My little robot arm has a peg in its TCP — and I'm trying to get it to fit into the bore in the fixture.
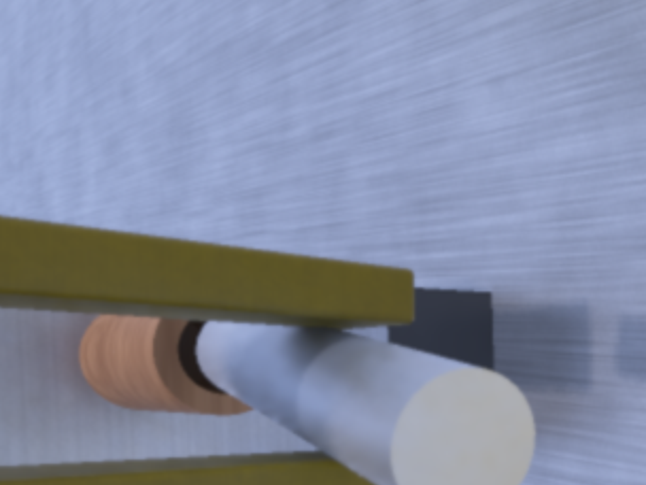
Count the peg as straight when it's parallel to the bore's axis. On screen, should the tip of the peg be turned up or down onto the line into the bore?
down
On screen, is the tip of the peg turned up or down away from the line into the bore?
up
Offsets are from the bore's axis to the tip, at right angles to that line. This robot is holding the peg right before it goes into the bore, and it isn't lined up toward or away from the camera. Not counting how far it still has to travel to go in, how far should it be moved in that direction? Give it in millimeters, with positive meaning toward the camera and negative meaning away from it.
-1 mm
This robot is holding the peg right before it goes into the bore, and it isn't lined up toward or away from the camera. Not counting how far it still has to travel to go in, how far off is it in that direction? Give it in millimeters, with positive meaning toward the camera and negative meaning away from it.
+1 mm
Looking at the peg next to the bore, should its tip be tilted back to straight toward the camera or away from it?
Its tip should be tilted back toward the camera.
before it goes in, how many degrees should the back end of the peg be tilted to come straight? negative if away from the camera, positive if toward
-8°
